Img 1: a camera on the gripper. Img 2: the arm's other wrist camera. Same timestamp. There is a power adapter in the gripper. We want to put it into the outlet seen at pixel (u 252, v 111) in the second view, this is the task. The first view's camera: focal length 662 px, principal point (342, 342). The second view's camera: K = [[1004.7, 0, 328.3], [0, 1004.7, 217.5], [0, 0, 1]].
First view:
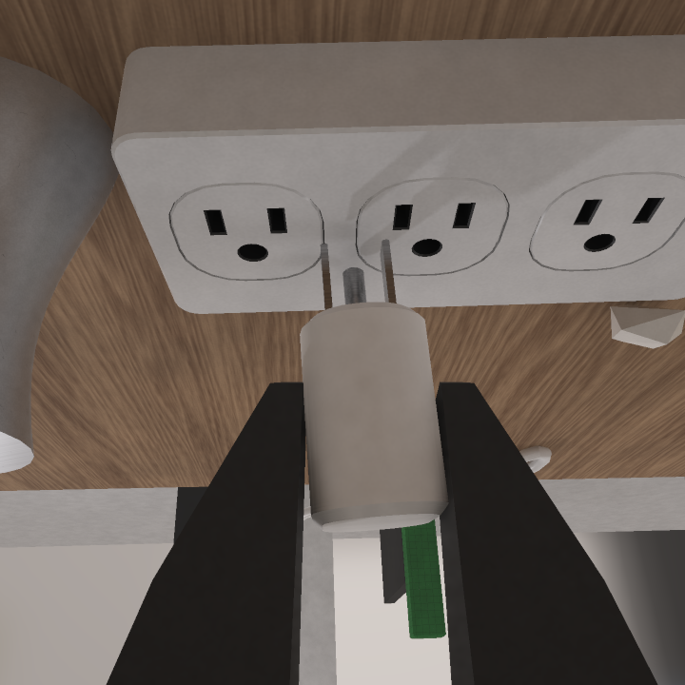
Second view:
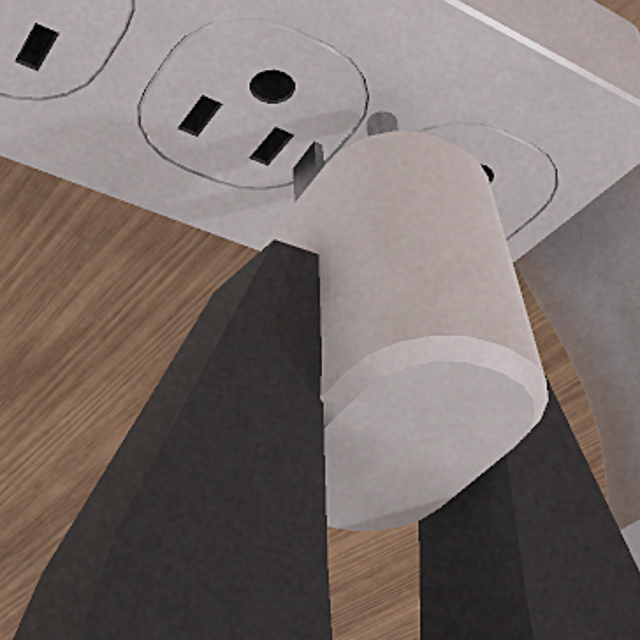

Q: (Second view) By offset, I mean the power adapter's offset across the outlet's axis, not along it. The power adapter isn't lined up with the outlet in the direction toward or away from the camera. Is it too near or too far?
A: Too far

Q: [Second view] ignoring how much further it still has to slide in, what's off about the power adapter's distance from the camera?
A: it's too far

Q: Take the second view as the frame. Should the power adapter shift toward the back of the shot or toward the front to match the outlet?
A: Toward the front

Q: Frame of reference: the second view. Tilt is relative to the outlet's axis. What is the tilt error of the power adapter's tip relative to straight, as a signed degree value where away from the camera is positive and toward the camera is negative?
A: +8°

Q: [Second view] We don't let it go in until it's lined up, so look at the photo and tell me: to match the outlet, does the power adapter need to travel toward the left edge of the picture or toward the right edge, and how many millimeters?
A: Toward the left edge, 16.2 mm

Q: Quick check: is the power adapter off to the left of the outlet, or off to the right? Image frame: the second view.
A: It's off to the right.

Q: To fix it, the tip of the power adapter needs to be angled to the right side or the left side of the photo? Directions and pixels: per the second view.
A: It needs to be angled to the right side.

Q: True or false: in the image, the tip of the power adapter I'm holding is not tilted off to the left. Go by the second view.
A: False

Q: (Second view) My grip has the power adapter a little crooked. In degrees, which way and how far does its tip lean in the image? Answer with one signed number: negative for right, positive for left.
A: 2°
